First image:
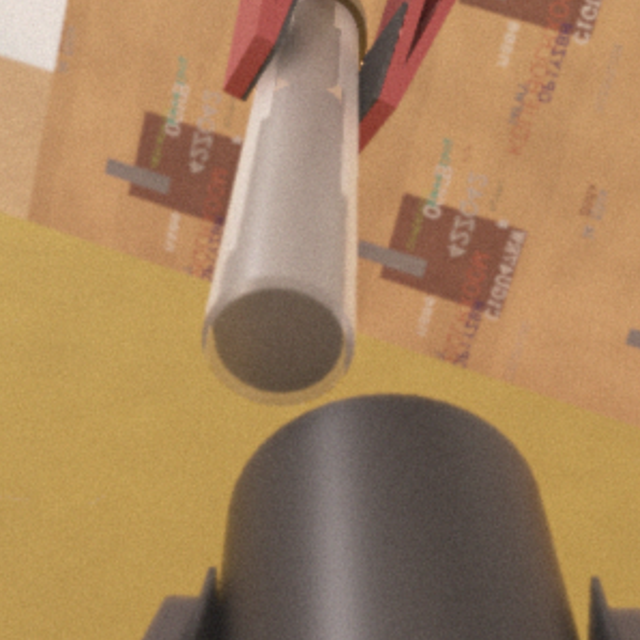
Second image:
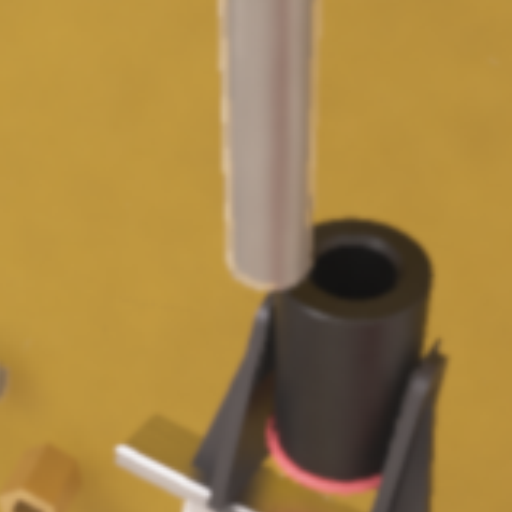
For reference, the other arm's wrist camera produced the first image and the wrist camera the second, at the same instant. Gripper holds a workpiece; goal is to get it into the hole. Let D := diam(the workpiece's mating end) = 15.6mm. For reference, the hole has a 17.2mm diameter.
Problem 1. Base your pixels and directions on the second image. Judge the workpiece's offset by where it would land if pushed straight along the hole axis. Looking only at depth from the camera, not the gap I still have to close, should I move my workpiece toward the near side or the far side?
Toward the far side.
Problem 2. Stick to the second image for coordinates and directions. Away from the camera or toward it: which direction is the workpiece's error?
Toward the camera.
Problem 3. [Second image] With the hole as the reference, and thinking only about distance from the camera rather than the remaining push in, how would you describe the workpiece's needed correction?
Further from the camera
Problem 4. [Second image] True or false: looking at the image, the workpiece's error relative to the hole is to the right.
False
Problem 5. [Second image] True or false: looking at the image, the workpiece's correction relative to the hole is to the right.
True
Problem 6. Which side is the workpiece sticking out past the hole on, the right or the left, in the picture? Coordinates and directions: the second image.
left
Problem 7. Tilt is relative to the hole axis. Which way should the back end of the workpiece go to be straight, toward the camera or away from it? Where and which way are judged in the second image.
Away from the camera, by 3°.
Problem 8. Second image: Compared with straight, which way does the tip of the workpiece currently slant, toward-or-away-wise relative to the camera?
Away from the camera
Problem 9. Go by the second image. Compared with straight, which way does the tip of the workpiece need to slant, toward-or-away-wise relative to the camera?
Toward the camera
